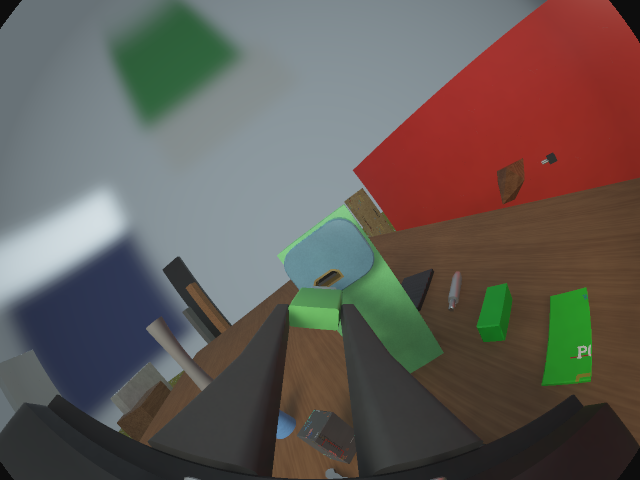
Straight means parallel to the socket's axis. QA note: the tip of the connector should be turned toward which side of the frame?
Left
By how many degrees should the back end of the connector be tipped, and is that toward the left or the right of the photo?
3°, toward the right.
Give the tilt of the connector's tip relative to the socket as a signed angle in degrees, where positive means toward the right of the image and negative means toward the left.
+3°
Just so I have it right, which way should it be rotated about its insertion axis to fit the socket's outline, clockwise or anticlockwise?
Anticlockwise
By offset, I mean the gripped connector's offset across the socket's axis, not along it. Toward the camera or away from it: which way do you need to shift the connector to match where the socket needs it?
Toward
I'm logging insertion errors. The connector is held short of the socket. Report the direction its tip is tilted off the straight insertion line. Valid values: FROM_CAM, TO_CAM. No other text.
FROM_CAM
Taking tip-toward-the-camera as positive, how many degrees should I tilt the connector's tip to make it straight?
2 degrees
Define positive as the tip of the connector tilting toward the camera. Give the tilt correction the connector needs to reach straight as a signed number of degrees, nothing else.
2
